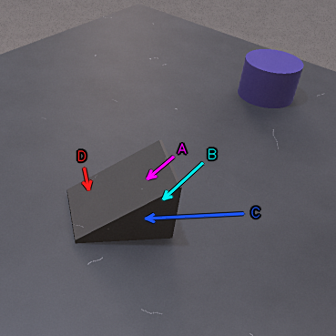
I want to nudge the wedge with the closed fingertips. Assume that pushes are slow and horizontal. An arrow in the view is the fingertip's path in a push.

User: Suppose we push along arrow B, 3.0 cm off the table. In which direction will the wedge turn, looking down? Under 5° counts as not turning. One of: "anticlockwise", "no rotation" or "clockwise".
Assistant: clockwise
